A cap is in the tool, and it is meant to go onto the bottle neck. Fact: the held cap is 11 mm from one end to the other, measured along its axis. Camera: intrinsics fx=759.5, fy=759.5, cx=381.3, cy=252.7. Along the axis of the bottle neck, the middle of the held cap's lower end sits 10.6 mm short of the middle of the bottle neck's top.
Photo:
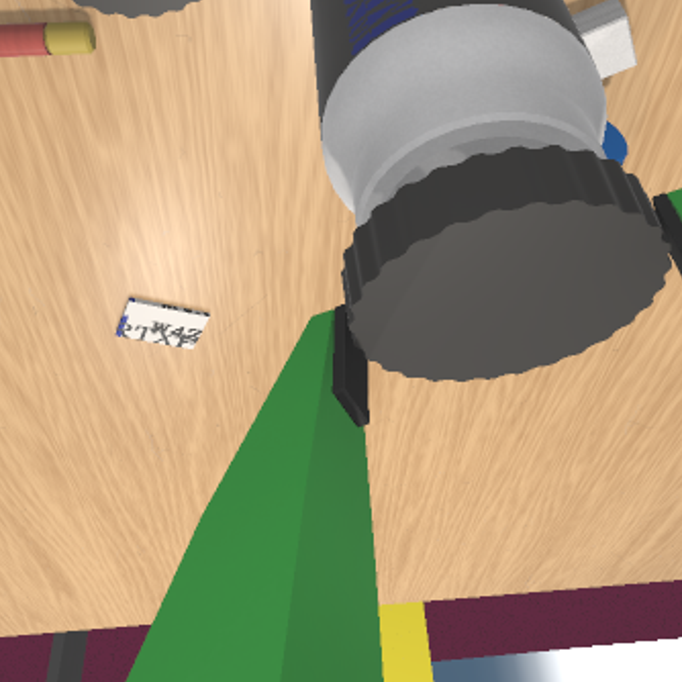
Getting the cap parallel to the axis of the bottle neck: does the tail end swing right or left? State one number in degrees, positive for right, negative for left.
-1

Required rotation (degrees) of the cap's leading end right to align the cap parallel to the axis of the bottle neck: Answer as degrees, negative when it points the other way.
+1

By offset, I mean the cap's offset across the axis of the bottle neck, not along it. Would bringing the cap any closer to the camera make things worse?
Yes

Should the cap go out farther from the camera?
Yes

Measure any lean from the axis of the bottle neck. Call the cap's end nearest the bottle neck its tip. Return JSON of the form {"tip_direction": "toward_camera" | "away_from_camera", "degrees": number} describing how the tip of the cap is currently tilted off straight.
{"tip_direction": "toward_camera", "degrees": 6}

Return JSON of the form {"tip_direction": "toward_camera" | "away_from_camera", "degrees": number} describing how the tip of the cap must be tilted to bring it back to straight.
{"tip_direction": "away_from_camera", "degrees": 6}

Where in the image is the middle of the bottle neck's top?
(485, 219)

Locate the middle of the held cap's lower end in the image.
(494, 254)

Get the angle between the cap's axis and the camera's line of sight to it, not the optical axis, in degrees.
57

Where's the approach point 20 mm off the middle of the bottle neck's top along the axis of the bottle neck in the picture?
(506, 299)

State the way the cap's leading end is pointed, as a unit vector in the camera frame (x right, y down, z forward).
[-0.15, -0.80, 0.58]

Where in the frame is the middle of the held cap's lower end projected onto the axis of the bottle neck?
(496, 260)

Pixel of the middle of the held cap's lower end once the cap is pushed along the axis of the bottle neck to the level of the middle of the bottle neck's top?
(483, 213)
